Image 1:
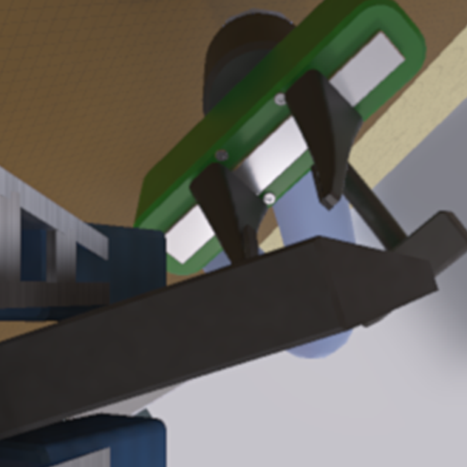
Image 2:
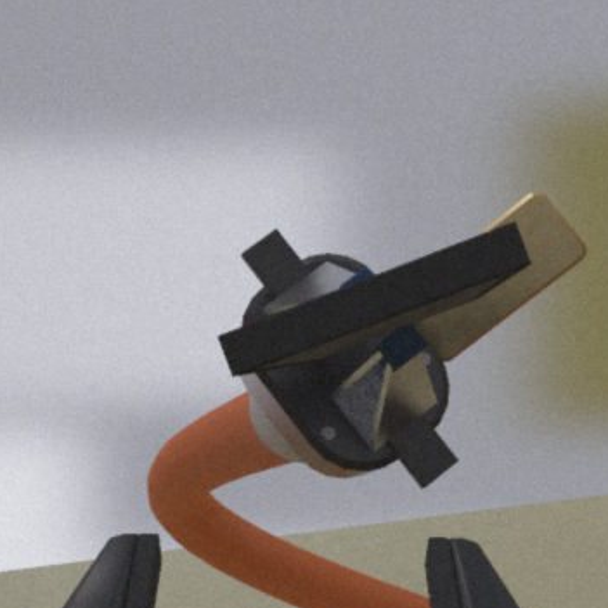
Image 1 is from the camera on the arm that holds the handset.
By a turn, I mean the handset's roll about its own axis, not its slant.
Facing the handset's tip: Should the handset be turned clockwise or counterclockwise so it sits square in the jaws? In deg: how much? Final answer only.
counterclockwise, 17°
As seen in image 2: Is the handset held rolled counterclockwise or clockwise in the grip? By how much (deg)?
clockwise, 17°
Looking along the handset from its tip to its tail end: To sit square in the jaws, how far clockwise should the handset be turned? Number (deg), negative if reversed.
-17
